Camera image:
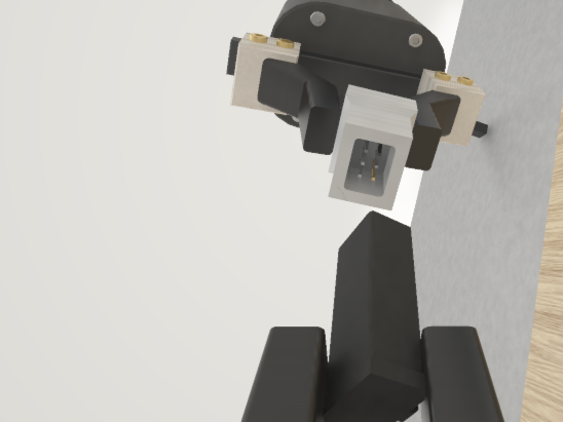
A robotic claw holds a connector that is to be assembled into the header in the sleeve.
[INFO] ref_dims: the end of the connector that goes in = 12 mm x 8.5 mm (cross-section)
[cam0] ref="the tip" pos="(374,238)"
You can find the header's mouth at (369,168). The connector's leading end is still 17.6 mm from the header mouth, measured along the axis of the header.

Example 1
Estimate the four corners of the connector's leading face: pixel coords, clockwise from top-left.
(371,207), (412,226), (376,265), (336,249)
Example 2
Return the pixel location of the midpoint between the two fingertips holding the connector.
(373,352)
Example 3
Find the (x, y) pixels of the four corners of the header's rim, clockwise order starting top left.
(355,137), (396,147), (382,197), (342,188)
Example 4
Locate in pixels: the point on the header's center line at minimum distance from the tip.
(365,213)
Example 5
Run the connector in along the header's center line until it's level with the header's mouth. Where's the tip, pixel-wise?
(376,189)
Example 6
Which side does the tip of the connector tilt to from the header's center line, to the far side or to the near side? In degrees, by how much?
near side, 13°
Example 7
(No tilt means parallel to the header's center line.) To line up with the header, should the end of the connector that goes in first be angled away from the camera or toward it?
away
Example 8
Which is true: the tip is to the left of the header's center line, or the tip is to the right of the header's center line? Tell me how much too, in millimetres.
right, 1.9 mm
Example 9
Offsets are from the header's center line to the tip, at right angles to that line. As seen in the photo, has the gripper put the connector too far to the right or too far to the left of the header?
It has put it too far to the right.
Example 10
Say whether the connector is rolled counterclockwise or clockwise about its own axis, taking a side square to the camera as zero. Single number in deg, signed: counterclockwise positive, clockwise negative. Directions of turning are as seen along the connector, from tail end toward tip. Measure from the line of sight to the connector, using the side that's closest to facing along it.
-31
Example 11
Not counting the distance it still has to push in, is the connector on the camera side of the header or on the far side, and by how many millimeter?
On the far side, 4.9 mm.
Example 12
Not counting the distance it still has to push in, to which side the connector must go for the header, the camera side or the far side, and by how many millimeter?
To the camera side, 4.9 mm.
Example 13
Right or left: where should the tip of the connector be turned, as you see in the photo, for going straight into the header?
right
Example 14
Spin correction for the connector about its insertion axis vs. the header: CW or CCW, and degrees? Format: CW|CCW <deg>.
CCW 18
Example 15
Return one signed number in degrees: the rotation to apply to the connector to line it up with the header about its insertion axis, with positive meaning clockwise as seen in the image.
-18
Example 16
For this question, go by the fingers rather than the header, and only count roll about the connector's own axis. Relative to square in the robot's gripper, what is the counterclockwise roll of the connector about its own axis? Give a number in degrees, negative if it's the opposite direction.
-31
